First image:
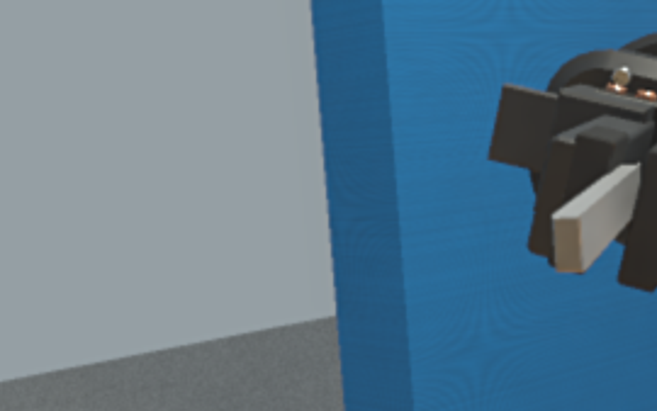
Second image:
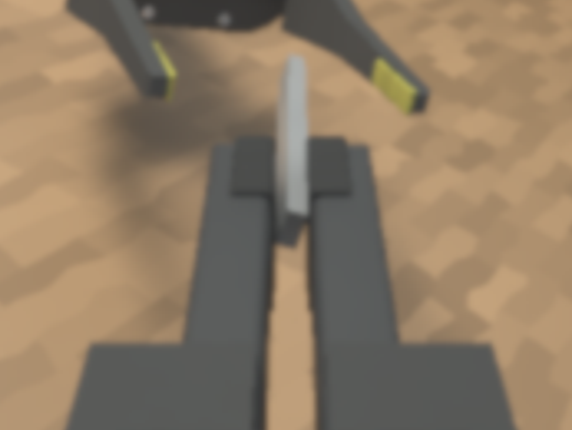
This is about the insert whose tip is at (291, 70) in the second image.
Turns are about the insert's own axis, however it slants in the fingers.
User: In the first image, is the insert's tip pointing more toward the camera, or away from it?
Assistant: toward
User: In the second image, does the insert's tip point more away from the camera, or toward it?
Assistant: away
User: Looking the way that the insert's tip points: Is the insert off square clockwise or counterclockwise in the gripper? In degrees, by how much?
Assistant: 16.9° clockwise
